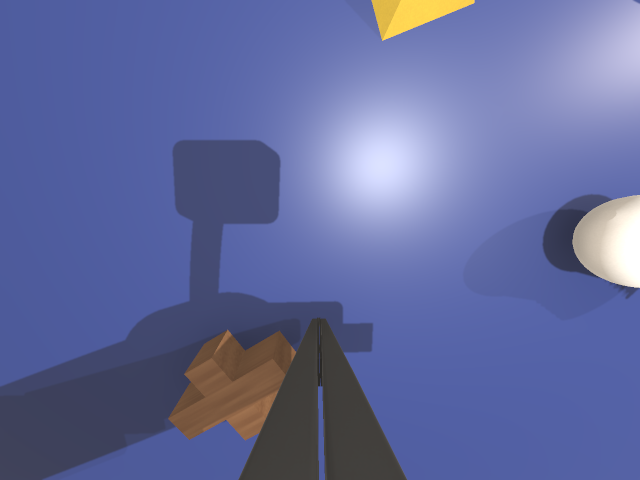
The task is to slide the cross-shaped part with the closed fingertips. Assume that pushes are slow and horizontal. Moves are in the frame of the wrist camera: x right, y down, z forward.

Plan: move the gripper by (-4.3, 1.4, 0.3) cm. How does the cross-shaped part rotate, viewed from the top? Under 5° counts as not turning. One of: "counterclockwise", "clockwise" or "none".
counterclockwise

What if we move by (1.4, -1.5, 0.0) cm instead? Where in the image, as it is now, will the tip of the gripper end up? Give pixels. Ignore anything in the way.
(341, 304)
